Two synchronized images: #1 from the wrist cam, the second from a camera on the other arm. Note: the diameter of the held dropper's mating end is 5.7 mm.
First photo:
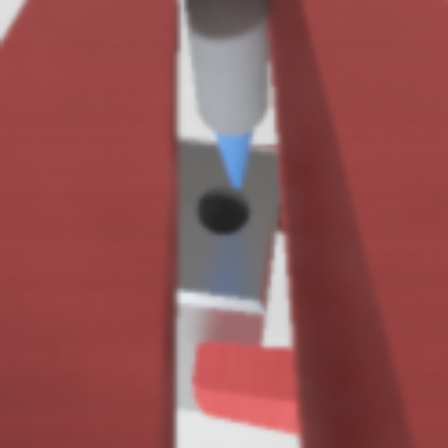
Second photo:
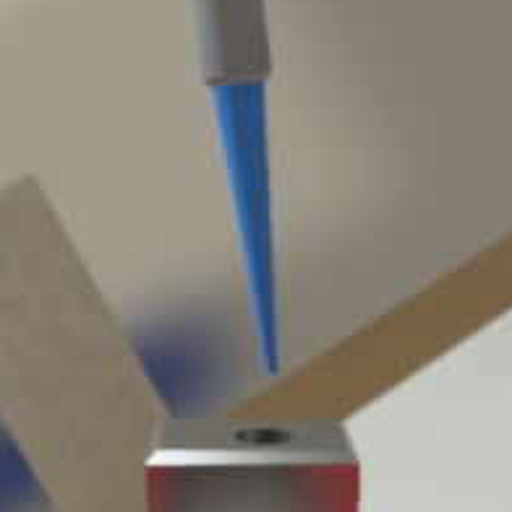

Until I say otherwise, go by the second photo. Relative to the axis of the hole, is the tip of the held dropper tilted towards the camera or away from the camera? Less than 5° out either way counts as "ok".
ok

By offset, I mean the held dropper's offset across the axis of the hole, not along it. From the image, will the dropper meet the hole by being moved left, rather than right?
Yes

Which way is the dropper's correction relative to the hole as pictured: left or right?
Left

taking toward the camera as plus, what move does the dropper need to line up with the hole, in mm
-1.5 mm

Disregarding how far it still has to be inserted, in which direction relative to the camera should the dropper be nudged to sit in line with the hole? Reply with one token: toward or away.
away
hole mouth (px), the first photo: (223,210)
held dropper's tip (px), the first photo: (237,184)
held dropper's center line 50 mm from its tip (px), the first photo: (229,48)
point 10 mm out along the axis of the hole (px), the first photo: (224,182)
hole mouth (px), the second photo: (264,436)
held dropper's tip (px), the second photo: (272,373)
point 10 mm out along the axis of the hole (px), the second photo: (265,351)
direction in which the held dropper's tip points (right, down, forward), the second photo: [0.12, 0.96, 0.27]
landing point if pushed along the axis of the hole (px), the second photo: (272,439)
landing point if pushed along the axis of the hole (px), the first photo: (235,206)
